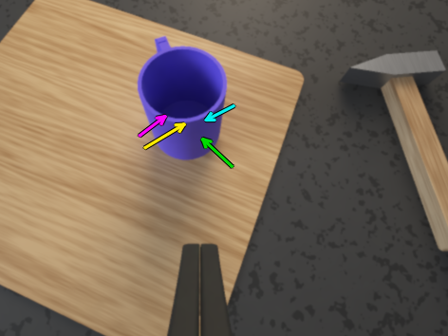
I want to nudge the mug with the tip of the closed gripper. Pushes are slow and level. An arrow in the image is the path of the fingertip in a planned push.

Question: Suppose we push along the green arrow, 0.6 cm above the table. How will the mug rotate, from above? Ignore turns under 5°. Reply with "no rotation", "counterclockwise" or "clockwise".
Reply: no rotation
